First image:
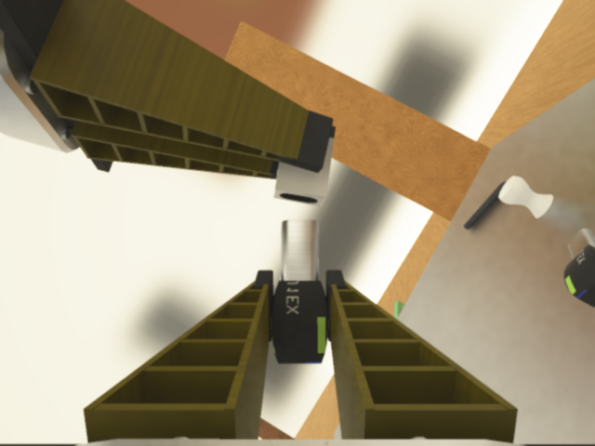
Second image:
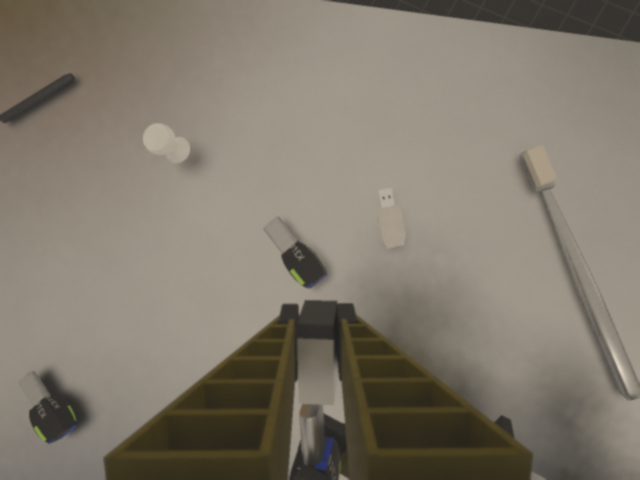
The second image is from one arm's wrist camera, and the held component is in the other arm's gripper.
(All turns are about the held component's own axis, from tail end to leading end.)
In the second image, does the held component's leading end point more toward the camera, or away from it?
toward
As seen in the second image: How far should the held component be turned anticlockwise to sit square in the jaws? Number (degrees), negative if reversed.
0
